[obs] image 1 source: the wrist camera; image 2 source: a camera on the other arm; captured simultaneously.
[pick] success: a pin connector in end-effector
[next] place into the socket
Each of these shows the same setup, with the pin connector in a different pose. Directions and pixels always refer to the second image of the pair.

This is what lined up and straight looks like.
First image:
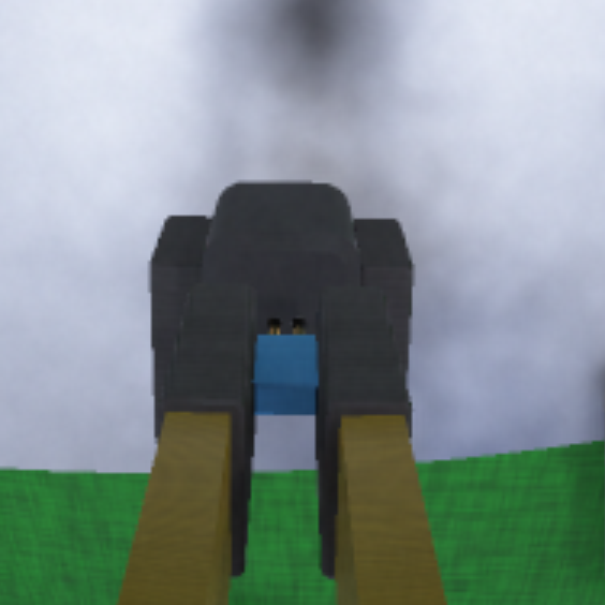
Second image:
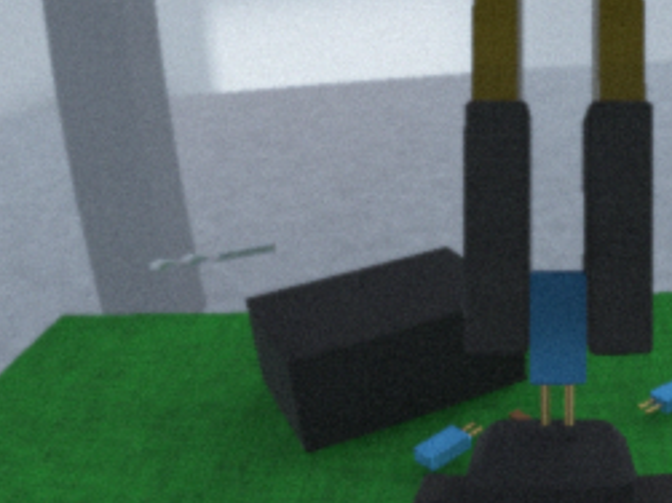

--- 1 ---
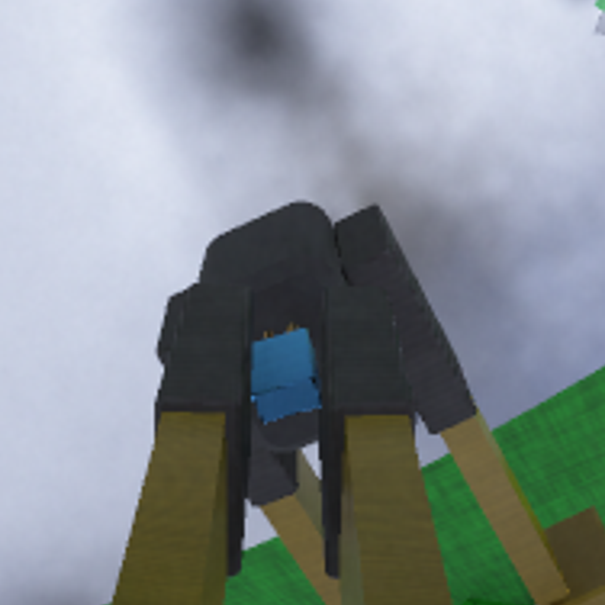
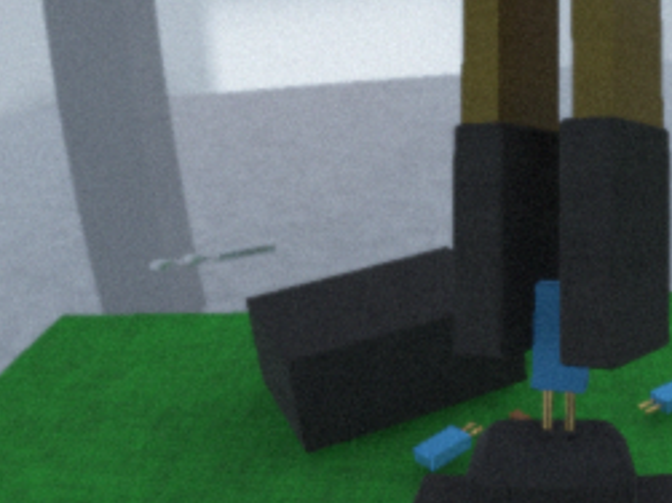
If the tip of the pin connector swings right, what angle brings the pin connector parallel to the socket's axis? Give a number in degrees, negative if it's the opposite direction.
2
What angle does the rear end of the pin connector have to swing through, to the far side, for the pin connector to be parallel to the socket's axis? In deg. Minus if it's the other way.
1
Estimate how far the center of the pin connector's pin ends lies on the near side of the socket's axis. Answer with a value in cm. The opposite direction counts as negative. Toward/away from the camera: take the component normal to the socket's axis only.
-0.48
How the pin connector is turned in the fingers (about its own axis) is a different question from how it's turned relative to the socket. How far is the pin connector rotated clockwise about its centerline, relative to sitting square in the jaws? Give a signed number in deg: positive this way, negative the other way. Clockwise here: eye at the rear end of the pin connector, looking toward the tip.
-18
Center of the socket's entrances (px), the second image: (557, 438)
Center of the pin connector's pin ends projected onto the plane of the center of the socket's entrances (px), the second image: (558, 430)

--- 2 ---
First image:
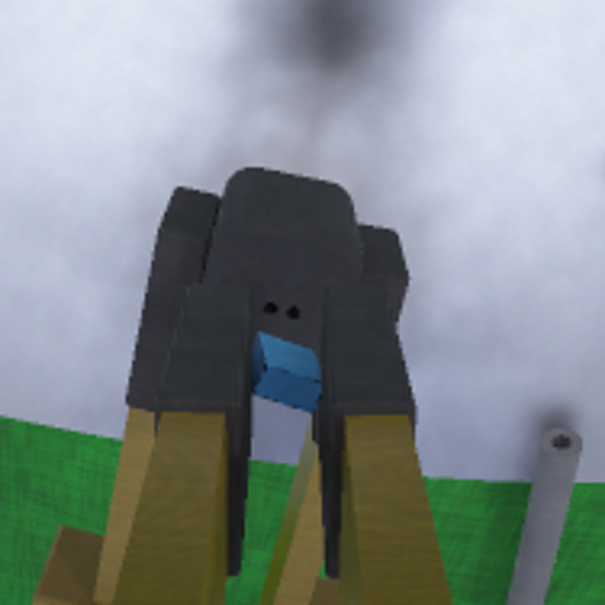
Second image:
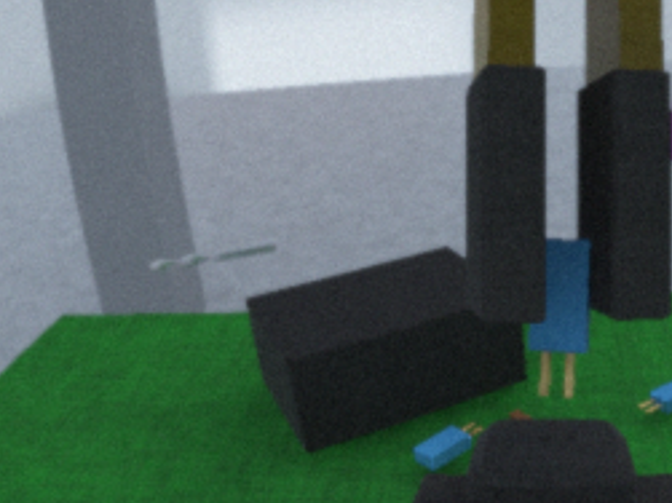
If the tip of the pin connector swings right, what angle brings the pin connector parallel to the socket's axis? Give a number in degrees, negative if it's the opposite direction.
3
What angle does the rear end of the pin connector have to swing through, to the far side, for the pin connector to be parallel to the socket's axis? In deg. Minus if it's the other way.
-10
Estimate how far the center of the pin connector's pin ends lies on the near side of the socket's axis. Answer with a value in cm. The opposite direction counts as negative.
0.23
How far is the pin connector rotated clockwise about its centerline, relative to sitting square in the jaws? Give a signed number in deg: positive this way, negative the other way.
20
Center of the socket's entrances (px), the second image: (557, 438)
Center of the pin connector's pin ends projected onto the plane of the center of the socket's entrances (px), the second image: (556, 442)

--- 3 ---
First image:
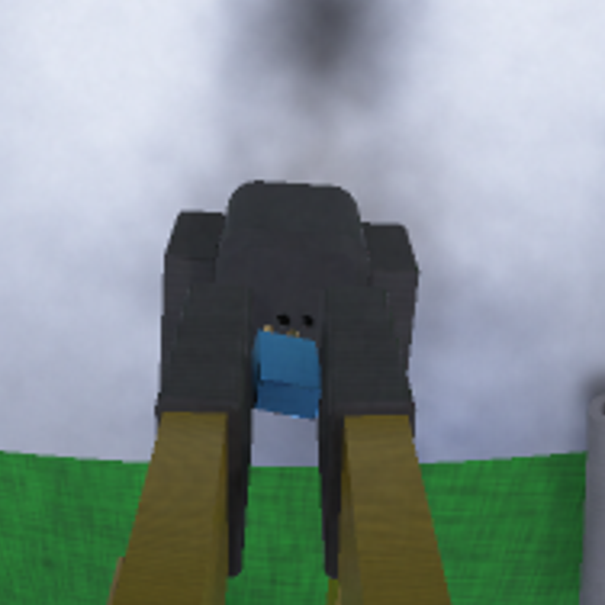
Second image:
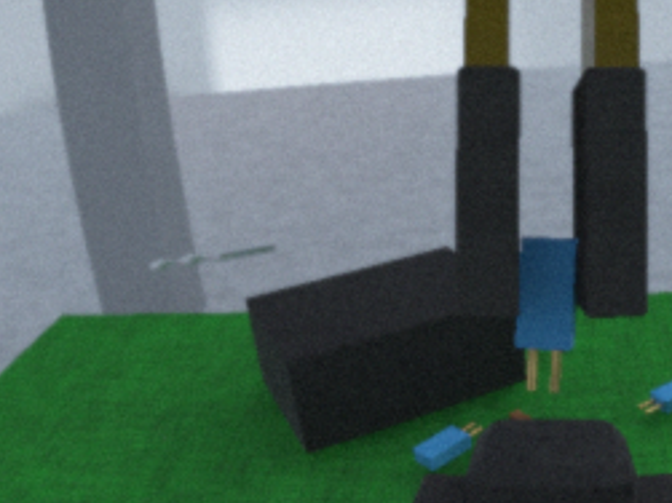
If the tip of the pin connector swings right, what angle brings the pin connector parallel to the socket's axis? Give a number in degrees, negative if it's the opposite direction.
3
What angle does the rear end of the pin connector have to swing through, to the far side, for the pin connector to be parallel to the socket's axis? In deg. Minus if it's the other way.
-1
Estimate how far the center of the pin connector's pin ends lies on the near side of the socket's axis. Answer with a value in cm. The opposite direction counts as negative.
-0.13
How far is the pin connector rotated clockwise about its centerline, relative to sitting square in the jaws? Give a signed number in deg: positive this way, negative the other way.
13
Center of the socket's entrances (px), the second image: (557, 438)
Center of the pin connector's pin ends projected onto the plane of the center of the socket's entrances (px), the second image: (543, 436)

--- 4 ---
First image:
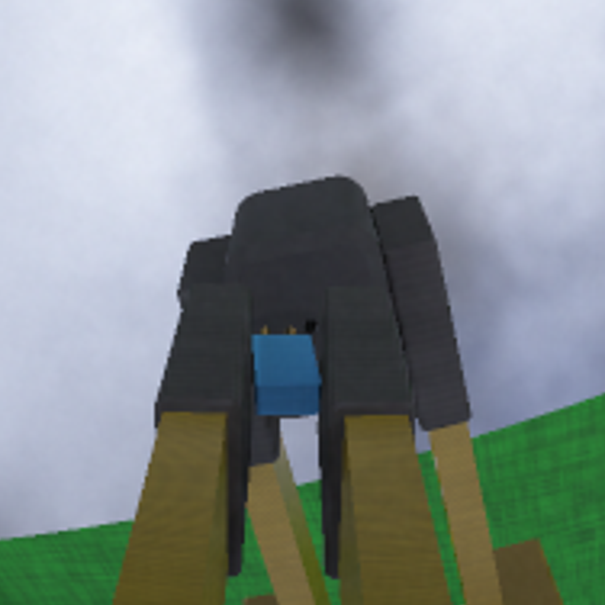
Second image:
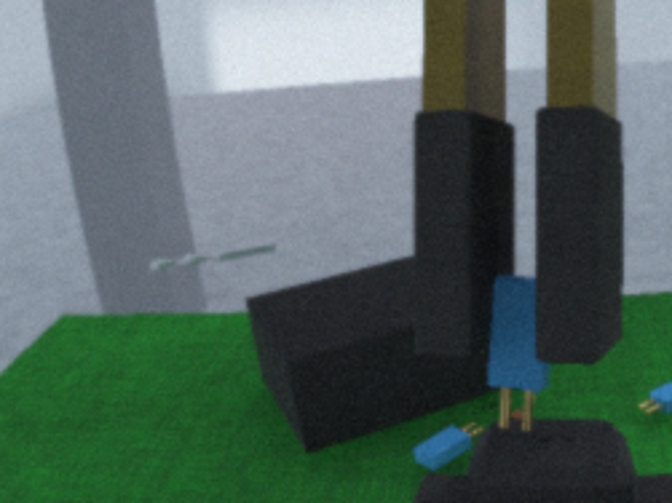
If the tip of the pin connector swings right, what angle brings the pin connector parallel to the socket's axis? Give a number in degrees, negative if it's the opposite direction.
4
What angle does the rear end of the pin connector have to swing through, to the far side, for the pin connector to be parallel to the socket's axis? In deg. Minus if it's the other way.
1
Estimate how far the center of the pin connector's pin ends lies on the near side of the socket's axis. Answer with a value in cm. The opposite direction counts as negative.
-0.10
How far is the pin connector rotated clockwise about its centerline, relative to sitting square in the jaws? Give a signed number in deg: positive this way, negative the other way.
0
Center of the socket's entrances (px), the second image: (557, 438)
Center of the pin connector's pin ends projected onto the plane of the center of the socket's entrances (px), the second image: (515, 436)
